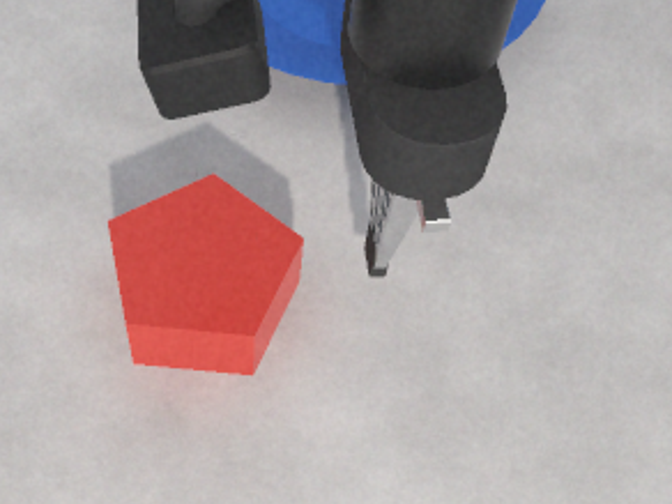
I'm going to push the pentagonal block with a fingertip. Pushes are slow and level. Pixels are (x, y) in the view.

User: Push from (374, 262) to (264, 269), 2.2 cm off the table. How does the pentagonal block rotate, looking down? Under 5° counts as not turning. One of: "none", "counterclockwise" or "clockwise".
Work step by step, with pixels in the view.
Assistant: In the view, it goes mostly left.
The center of mass is at (202, 278). Projected to the push's height, it's at (201, 271).
The push's line passes through the center of mass.
Pushing left, through the center of mass, slides it with almost no turn.
Answer: none
